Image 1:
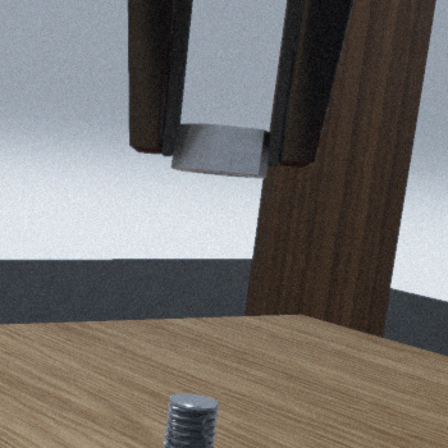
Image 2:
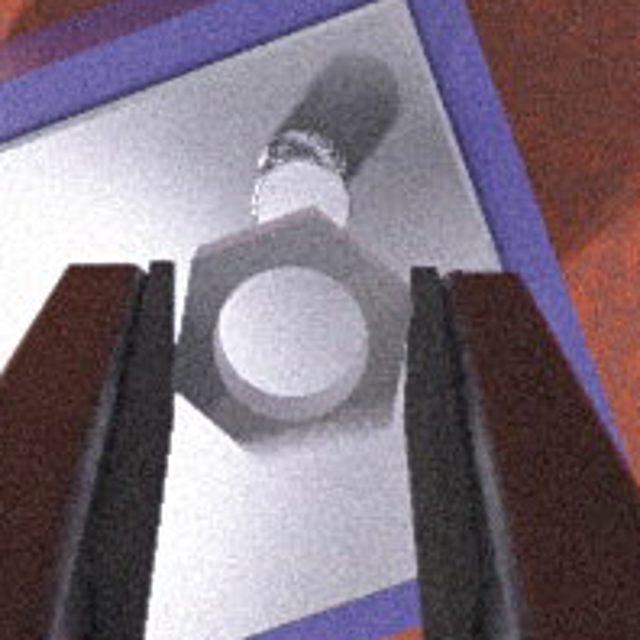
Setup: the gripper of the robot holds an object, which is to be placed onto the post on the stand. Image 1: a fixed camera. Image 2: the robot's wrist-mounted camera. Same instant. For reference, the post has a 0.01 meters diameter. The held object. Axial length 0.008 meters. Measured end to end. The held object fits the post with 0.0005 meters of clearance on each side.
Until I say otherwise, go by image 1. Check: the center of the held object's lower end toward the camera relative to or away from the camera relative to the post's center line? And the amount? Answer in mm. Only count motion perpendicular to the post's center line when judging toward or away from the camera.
Toward, 0.5 mm
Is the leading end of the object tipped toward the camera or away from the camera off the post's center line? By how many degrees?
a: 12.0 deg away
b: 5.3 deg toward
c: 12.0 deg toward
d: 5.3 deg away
b
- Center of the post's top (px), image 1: (194, 399)
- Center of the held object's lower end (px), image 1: (218, 173)
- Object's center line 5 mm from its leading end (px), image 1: (222, 147)
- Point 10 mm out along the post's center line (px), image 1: (200, 350)
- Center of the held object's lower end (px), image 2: (291, 324)
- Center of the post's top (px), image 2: (302, 207)
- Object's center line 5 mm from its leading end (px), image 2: (291, 335)
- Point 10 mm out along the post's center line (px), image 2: (302, 227)
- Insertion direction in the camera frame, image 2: [0.01, -0.19, 0.98]
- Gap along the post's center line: 44.1 mm
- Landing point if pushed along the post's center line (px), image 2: (293, 212)
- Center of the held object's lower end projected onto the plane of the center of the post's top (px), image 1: (189, 399)
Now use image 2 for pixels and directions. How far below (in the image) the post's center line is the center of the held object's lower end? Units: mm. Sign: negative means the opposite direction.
0.6
